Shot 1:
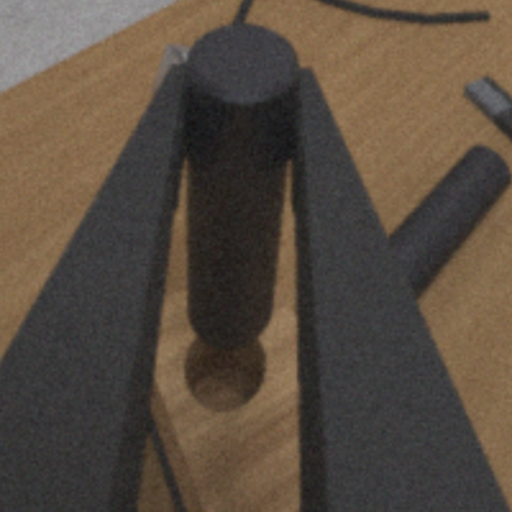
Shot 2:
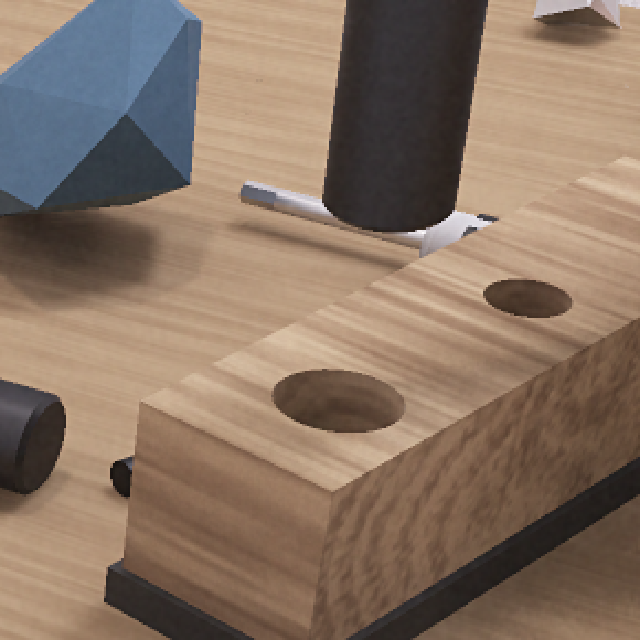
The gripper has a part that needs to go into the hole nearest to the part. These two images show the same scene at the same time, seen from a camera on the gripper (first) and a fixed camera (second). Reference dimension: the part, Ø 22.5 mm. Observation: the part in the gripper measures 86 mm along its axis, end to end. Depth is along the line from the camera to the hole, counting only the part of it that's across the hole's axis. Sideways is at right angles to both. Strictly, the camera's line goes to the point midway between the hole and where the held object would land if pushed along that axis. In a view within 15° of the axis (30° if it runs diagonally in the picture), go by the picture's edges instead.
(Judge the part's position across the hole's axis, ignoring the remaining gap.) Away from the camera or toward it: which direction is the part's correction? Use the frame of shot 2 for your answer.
Toward the camera.
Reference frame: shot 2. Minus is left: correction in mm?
-2.9 mm
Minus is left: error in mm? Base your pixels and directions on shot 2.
2.9 mm
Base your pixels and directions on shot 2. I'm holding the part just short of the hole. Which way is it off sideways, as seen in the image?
Right.
